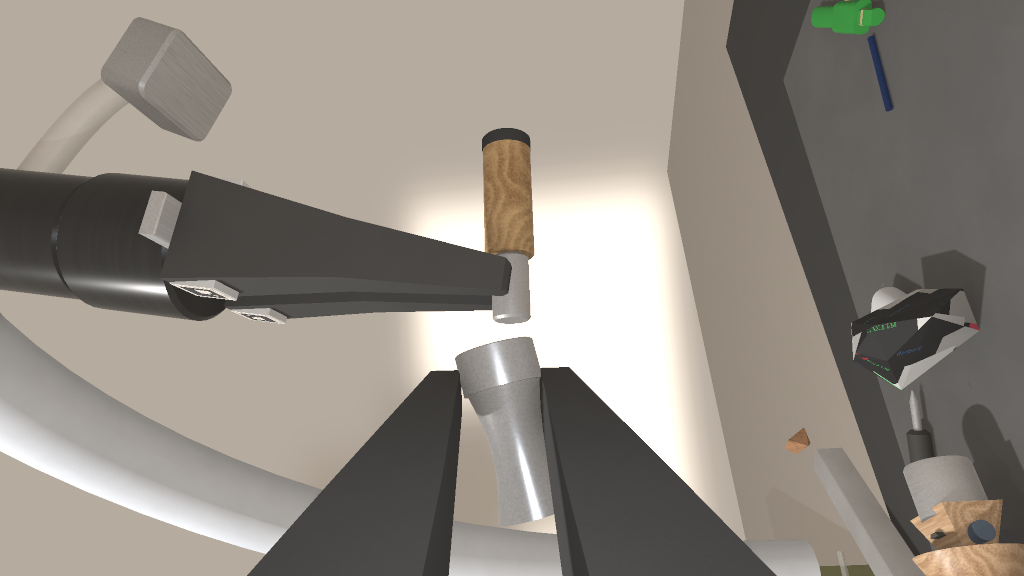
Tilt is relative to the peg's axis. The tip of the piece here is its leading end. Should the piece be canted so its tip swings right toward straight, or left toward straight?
Right
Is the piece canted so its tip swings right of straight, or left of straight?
Left
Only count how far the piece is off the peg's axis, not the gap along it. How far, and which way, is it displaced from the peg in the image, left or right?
6.0 mm left
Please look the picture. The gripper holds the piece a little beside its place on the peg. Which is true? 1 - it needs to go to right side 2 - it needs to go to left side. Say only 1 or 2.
1
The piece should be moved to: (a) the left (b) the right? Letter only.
b
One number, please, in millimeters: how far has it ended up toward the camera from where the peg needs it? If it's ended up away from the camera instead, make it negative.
+63.4 mm
